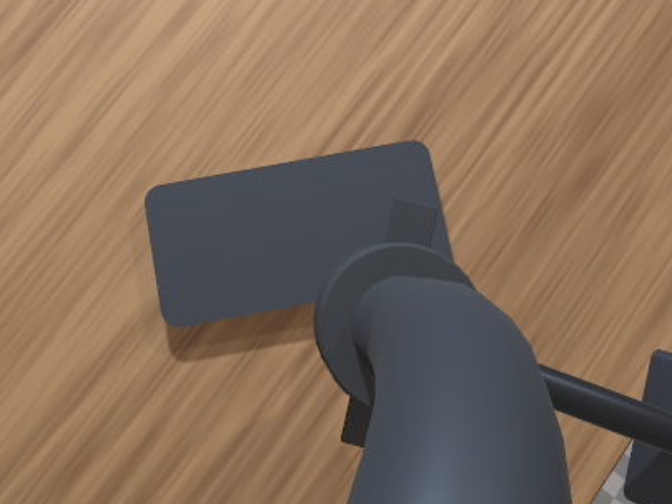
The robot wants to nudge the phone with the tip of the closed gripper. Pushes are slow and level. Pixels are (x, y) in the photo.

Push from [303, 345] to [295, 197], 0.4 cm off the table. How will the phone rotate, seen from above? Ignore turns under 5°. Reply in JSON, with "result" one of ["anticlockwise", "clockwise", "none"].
{"result": "none"}
